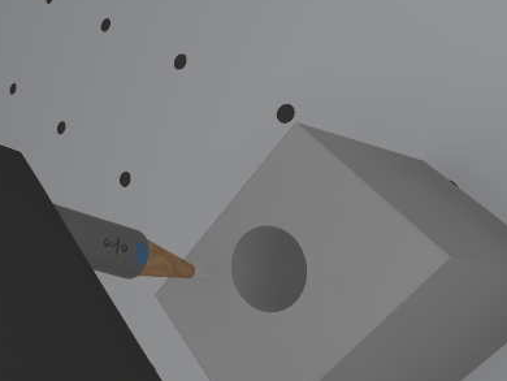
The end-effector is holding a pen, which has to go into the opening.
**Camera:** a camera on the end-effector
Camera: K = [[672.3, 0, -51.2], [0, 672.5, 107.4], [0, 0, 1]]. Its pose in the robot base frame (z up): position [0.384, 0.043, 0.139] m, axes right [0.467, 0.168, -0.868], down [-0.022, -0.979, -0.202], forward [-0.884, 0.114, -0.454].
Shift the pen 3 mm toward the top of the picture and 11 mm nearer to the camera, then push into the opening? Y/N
No. Swing the pen's tail end 6° toward the bottom of the picture, pivoting on its leading end. Then make that move, and guide it straight in.

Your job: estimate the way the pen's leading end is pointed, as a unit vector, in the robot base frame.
[0.03, -0.11, -0.99]

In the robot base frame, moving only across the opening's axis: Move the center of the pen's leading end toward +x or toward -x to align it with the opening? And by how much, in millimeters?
+x, 11 mm

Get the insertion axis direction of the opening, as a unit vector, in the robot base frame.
[0.00, 0.00, -1.00]

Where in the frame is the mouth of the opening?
[267, 268]

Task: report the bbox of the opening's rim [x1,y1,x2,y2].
[231, 225, 306, 312]

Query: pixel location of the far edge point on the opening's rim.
[231, 263]

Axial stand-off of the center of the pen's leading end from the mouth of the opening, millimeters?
0 mm

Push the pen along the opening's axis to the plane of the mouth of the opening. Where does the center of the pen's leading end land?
[208, 276]

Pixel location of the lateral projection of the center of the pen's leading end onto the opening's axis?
[266, 268]
